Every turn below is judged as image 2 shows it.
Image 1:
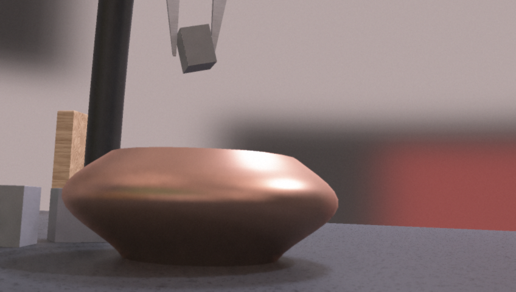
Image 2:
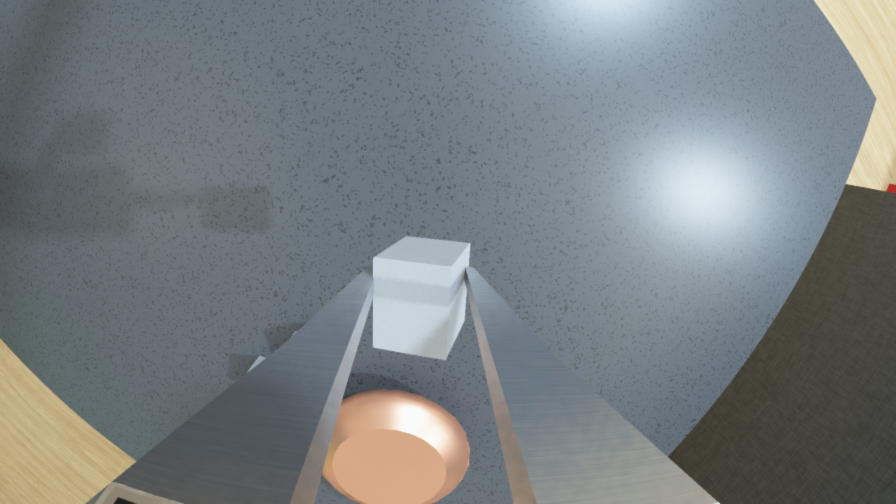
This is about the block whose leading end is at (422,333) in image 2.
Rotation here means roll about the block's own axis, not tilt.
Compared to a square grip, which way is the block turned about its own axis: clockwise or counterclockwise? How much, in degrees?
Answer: clockwise, 15.2°
